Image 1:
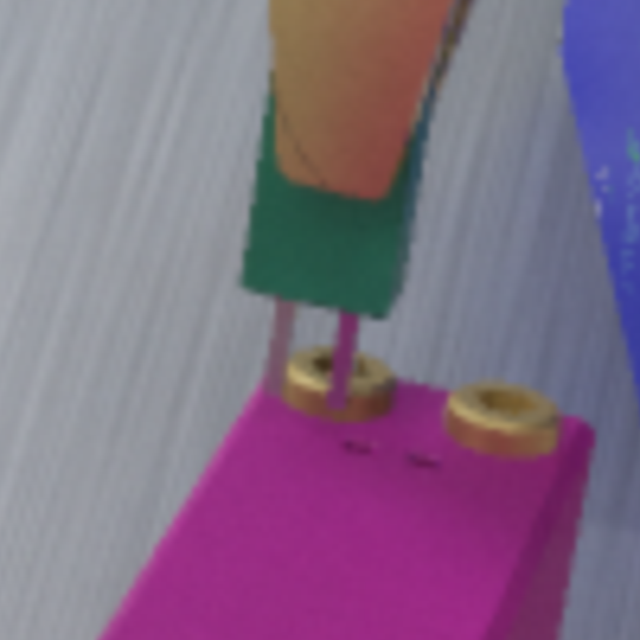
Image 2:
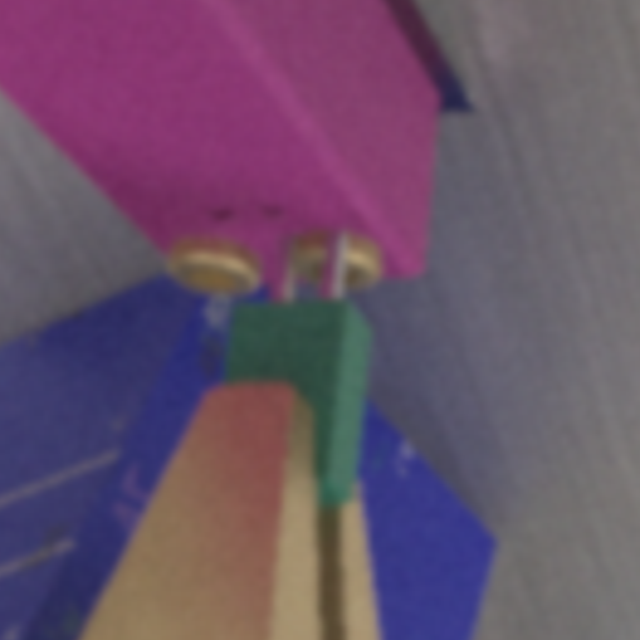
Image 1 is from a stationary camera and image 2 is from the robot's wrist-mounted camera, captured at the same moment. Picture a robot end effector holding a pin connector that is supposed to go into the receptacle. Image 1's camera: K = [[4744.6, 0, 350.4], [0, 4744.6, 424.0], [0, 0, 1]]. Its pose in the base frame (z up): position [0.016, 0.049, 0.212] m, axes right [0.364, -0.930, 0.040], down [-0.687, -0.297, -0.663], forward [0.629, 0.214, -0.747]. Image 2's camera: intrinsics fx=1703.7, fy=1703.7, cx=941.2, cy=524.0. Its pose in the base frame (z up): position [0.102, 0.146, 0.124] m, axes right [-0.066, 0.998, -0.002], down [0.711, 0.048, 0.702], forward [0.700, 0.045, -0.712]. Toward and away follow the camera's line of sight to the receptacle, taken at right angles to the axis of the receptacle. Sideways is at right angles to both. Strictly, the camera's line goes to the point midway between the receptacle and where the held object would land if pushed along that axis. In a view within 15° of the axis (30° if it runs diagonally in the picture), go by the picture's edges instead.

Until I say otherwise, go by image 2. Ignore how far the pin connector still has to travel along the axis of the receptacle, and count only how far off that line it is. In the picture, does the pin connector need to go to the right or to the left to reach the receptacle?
It needs to go to the left.

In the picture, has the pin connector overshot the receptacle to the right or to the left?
It has overshot to the right.

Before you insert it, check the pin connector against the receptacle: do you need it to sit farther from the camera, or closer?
Farther

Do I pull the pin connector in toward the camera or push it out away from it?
Push it out away from the camera, 2.2 mm.

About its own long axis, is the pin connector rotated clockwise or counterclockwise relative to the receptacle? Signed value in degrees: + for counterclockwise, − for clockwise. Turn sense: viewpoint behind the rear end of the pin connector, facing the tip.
0

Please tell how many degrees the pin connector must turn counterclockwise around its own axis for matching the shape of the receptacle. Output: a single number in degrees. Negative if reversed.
0

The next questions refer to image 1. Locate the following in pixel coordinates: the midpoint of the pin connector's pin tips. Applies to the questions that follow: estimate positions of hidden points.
(305, 398)

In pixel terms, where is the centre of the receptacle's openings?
(391, 452)

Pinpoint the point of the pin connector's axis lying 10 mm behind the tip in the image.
(331, 226)

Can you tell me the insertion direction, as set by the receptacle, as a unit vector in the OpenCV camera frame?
[-0.14, 0.91, 0.39]

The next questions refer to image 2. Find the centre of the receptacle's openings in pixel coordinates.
(247, 214)

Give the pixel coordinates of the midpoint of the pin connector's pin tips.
(313, 236)

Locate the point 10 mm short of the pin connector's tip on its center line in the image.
(297, 363)

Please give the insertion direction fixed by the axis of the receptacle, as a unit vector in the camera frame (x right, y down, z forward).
[-0.02, -0.94, 0.34]

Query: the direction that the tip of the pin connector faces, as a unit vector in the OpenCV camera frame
[-0.02, -0.94, 0.35]

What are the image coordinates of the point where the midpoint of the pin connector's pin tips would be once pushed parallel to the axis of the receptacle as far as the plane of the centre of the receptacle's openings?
(316, 211)

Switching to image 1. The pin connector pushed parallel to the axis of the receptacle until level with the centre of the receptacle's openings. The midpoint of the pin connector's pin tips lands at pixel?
(300, 433)
